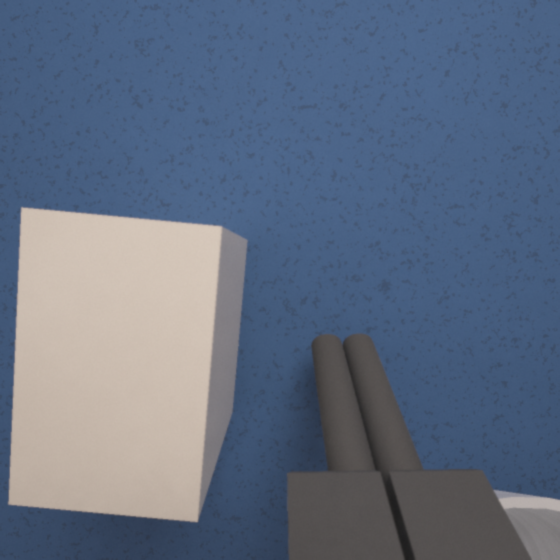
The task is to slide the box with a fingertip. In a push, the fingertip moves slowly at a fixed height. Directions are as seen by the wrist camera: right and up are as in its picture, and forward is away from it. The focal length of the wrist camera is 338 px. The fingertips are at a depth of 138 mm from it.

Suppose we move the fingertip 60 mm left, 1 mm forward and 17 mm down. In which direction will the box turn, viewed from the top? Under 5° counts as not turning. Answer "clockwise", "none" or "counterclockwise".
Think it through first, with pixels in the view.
The push goes from (341, 344) to (195, 385).
In the view, it goes mostly left.
The center of mass is at (157, 339). Projected to the push's height, it's at (176, 327).
The push's line passes below the center of mass.
Pushing left, below the center of mass, turns it clockwise.
Answer: clockwise
